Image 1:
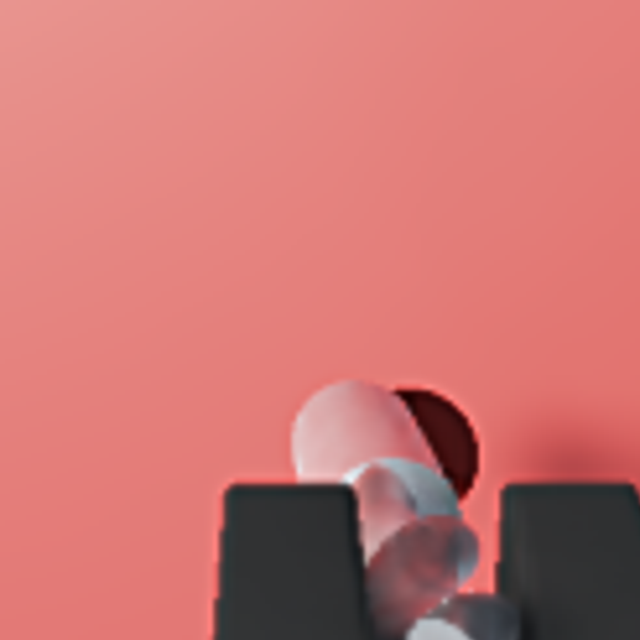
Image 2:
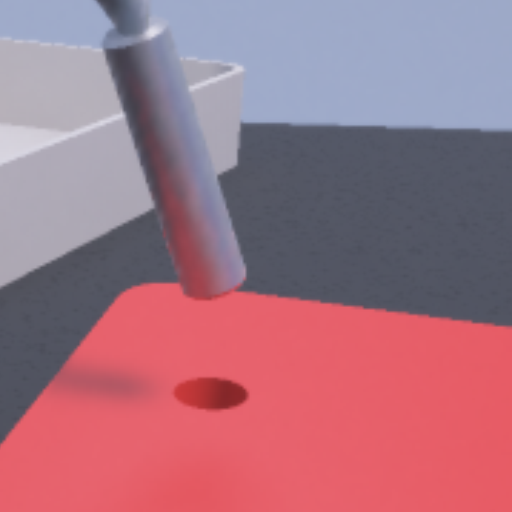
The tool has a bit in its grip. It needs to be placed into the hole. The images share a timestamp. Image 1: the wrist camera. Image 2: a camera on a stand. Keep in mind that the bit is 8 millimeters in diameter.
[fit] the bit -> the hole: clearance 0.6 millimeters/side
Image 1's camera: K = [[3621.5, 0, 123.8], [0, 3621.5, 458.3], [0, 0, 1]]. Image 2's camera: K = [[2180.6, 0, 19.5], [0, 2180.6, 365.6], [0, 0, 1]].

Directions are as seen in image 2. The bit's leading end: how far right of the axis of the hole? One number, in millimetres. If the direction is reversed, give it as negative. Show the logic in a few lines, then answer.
Leading end at [216, 287], hole at [210, 393]
Gap along the axis ≈ 15.7 mm
Pushed straight in, it lands at [211, 405]
Its miss has a component of 1.1 px right
Scale that way ≈ 8.14 px/mm
Offset = 1.1 / 8.14 = 0.1 mm
Answer: +0.1

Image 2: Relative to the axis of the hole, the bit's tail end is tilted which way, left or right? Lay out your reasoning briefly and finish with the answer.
Leading end at [216, 287]
30 mm back along its center line: [142, 57]
If it were straight, that would be at [225, 44]
The difference has a component of 82.8 px left
At about 8.8 px/mm, that's 82.8 / 8.8 = 9.4 mm
Its tail end leans asin(9.4 / 30) = 18° that way, so its leading end points right
Answer: left

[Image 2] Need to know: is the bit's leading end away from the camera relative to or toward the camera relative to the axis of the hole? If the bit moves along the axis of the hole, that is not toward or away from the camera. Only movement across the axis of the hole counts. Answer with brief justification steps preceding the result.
Image 2: leading end at [216, 287], hole at [210, 393]
Image 1: leading end at [353, 441], hole at [412, 455]
Let g be the gap along the axis, d the offset away from image 2's camera, and s the offset to the right in image 2
s ≈ 0.1 mm
In image 2 it looks 12.7 mm out along the axis: 0.9 g + 0.43 d = 12.7
In image 1 it looks -2.8 mm across the axis (down is positive): 0.79 d - 0.61 s = -2.8
Solving: g = 15.8 mm, d = -3.5 mm
Answer: toward
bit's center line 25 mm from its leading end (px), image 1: [381, 506]
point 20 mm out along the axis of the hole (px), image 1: [335, 505]
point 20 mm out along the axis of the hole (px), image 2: [216, 243]
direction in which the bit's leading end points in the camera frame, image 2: [0.32, 0.86, 0.40]
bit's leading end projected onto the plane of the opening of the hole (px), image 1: [413, 405]

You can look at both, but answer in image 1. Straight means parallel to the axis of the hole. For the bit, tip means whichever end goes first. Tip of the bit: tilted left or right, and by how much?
Left by 18°

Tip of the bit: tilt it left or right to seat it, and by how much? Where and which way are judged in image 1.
Right by 18°
